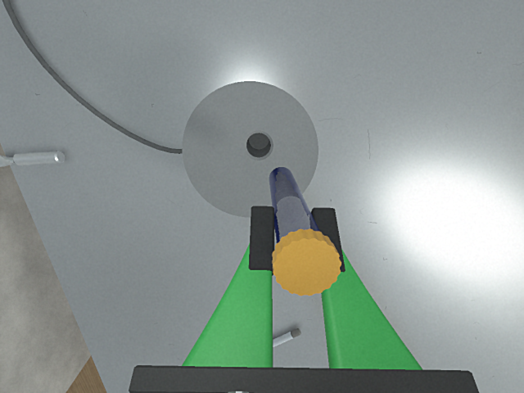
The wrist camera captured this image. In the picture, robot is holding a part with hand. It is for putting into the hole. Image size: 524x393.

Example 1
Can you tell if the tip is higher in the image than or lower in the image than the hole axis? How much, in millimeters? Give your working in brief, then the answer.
Tip at (280, 178), hole at (258, 145)
Gap along the axis ≈ 37.4 mm
Pushed straight in, it lands at (277, 165)
Its miss has a component of 19.5 px toward the bottom of the picture
Scale that way ≈ 1.33 px/mm
Offset = 19.5 / 1.33 = 14.7 mm
Answer: 14.7 mm lower

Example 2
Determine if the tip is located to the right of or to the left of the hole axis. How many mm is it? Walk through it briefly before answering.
Tip at (280, 178), hole at (258, 145)
Gap along the axis ≈ 37.4 mm
Pushed straight in, it lands at (277, 165)
Its miss has a component of 18.7 px to the right
Scale that way ≈ 1.34 px/mm
Offset = 18.7 / 1.34 = 14.0 mm
Answer: 14.0 mm right
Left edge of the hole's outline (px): (246, 145)
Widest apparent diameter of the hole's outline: 25 px
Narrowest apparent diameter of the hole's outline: 24 px
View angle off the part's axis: 16°
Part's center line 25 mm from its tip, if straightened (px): (284, 191)
